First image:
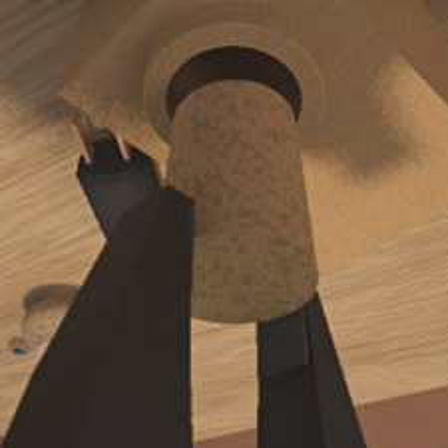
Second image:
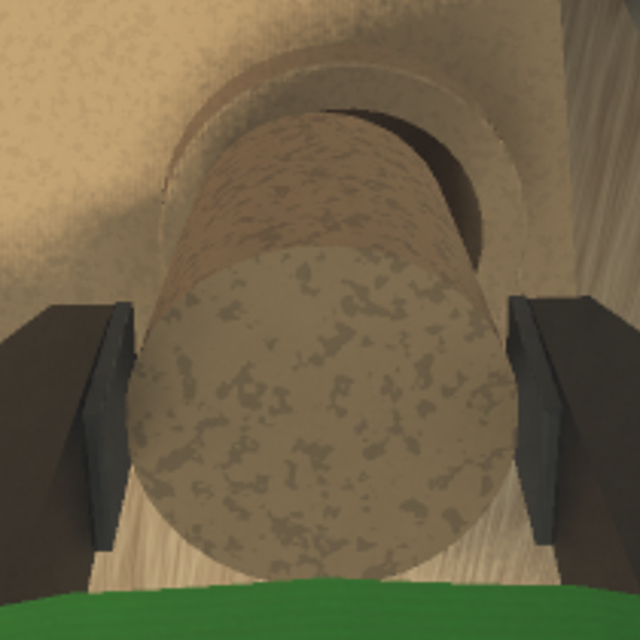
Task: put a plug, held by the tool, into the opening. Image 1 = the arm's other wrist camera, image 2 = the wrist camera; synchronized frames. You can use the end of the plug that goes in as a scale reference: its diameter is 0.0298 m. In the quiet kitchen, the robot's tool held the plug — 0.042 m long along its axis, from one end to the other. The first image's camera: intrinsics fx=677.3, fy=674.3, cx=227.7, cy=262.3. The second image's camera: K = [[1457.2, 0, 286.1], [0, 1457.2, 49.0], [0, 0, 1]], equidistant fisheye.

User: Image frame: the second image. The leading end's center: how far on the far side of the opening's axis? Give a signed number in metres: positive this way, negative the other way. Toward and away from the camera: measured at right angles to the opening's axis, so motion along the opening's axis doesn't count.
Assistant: -0.0027

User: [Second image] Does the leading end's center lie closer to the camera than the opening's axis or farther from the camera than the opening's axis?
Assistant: closer

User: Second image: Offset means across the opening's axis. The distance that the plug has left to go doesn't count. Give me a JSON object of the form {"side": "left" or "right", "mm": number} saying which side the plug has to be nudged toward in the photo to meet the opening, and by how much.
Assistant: {"side": "right", "mm": 2.6}

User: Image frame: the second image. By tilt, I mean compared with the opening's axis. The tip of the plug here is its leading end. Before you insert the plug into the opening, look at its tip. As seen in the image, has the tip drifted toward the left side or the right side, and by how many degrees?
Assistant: The right side, 3 degrees

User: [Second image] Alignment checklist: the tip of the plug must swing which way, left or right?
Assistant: left
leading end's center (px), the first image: [234, 128]
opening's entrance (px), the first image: [233, 104]
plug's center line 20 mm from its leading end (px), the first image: [234, 195]
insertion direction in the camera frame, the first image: [0.02, -0.79, 0.61]
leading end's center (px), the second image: [319, 236]
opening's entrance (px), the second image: [345, 242]
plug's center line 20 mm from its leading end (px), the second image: [320, 315]
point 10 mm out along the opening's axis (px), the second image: [352, 279]
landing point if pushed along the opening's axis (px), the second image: [317, 223]
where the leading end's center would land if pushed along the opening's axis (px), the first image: [234, 117]

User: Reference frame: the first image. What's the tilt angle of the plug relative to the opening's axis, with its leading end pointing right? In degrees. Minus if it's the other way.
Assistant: -1
